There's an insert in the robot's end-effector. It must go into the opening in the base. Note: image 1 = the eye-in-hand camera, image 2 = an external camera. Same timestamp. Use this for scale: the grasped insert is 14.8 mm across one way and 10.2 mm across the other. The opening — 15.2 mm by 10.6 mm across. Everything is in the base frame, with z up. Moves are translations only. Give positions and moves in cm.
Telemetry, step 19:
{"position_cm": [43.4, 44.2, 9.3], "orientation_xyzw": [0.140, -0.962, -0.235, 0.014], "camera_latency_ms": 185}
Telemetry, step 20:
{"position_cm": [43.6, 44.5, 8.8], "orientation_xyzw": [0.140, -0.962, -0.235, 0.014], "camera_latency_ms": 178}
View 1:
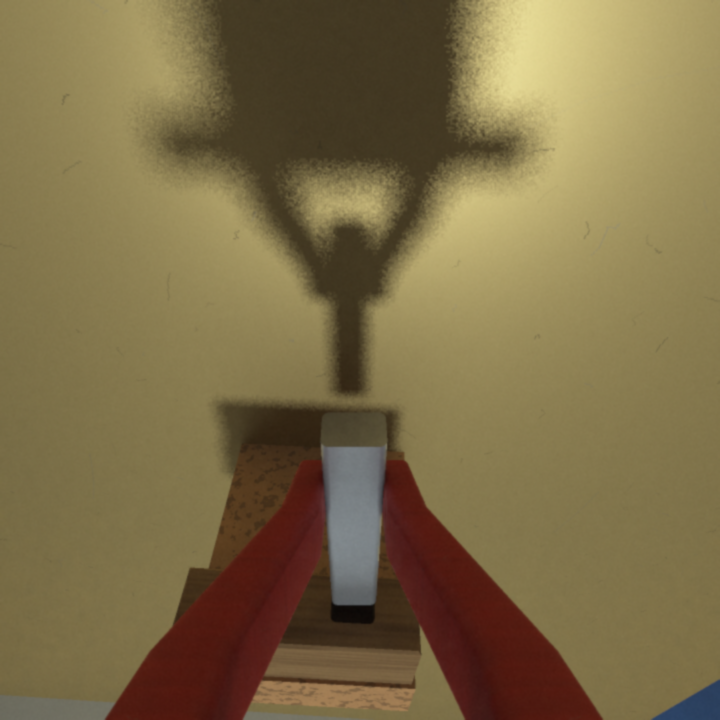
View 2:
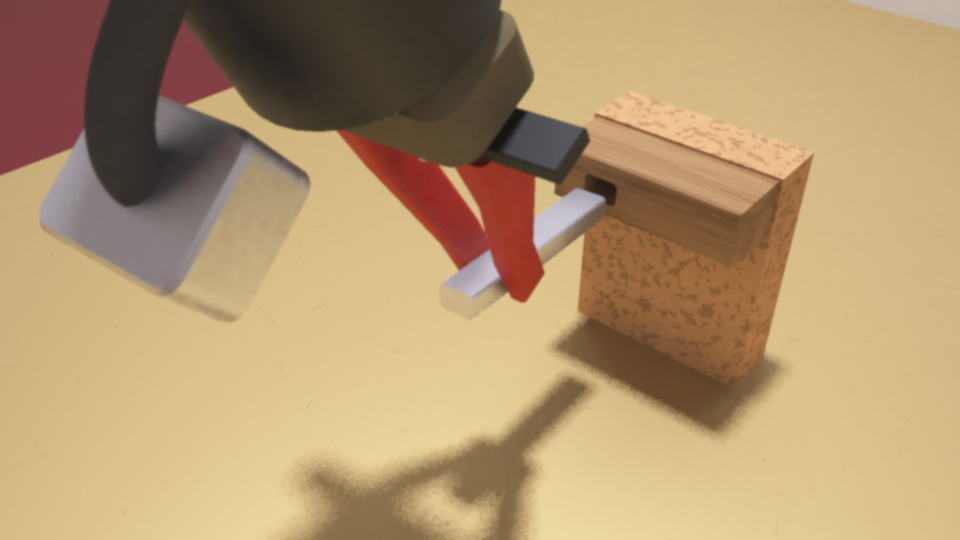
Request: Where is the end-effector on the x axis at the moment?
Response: 43.6

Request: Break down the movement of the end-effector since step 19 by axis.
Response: [0.2, 0.3, -0.5]
